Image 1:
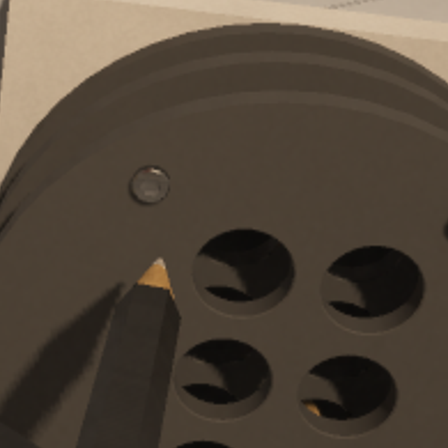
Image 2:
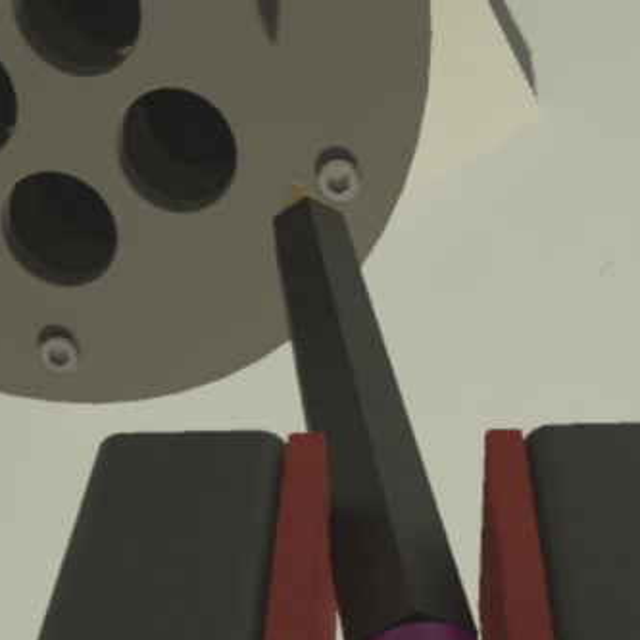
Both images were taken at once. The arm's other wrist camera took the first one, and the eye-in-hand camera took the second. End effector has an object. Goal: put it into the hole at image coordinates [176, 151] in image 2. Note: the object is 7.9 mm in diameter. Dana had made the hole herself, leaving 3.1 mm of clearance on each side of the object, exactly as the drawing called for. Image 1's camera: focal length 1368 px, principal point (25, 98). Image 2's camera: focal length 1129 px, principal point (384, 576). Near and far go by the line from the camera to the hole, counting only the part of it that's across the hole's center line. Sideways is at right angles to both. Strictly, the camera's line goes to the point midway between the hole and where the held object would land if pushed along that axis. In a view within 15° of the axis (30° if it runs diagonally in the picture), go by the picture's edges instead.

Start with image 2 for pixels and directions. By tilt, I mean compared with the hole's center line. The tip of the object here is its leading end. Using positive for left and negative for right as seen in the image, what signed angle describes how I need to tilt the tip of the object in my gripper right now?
-8.3°

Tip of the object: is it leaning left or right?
Left.

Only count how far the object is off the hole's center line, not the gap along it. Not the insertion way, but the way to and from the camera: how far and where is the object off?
6.5 mm too close to the camera

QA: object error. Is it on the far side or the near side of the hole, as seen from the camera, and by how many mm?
Near side, 6.5 mm

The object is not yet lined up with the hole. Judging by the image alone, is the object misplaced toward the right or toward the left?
Toward the right

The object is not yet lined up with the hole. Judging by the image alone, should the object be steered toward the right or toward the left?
Toward the left
